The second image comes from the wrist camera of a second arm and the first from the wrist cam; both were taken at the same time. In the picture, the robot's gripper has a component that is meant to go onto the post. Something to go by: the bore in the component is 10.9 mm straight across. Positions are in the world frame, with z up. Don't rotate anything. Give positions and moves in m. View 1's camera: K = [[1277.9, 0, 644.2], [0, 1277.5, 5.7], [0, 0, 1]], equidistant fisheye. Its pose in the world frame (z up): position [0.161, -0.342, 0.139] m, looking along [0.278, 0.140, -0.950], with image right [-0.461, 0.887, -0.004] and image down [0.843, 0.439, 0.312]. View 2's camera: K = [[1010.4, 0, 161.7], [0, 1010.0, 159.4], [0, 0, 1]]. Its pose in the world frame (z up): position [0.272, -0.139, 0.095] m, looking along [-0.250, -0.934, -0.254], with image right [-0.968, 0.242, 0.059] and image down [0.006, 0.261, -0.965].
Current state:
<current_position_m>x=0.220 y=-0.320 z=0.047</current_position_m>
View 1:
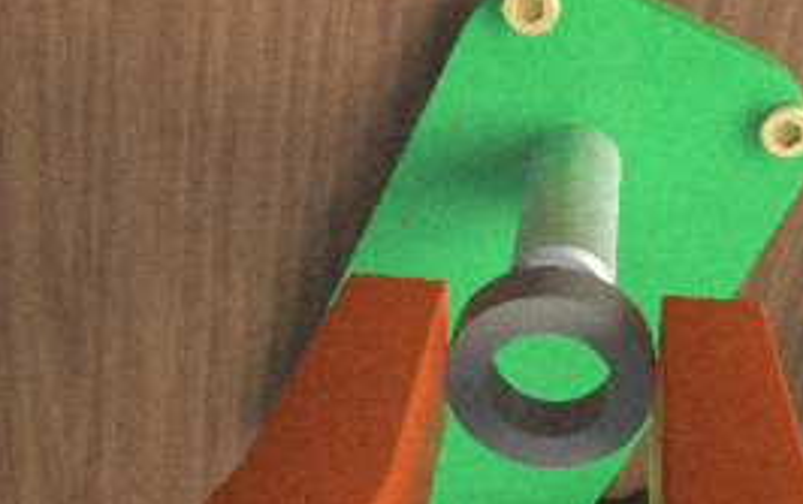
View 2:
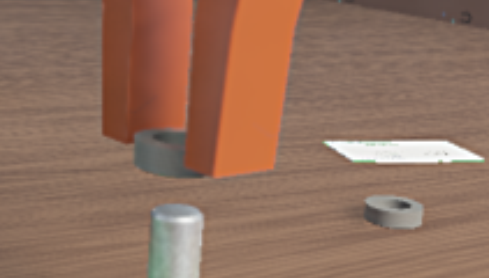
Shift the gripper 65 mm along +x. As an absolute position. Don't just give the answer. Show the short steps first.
Now at x=0.220 y=-0.320 z=0.047
Move by x=0.065 y=0.000 z=0.000
x: 0.220 + 0.065 = 0.285
y: -0.320 + 0.000 = -0.320
z: 0.047 + 0.000 = 0.047
Answer: x=0.285 y=-0.320 z=0.047
